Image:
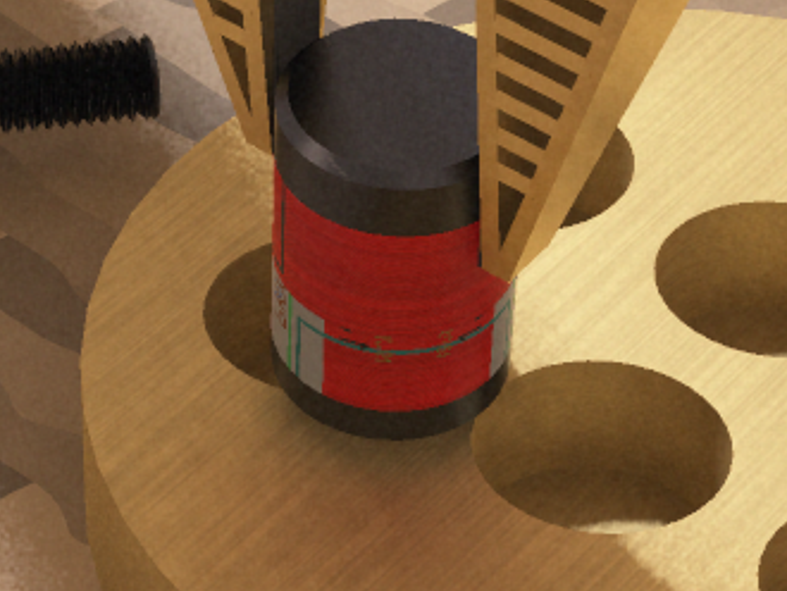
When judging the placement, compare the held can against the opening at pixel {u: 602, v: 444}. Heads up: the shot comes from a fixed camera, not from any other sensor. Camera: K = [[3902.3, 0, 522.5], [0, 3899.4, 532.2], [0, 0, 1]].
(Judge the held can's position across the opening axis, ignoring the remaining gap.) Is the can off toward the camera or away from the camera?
away from the camera
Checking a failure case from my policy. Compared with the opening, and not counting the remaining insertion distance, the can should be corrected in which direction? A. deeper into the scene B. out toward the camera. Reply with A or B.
B
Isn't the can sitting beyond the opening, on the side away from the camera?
Yes
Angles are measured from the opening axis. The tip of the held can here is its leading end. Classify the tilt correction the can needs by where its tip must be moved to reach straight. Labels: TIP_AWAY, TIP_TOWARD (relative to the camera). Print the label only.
TIP_TOWARD
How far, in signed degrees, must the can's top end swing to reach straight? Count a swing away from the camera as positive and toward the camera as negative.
+5°
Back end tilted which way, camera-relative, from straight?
Toward the camera.
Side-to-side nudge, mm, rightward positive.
35 mm
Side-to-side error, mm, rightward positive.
-35 mm
